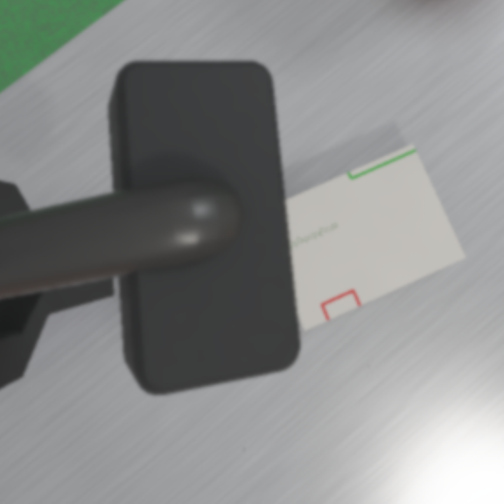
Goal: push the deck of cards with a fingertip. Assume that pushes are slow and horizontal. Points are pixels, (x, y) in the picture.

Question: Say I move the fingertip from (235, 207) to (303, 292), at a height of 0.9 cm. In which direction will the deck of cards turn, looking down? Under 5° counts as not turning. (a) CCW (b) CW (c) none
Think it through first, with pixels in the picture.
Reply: In the picture, it goes mostly down.
The center of mass is at (358, 235).
The push's line passes left of the center of mass.
Pushing down, left of the center of mass, turns it counterclockwise.
Answer: a
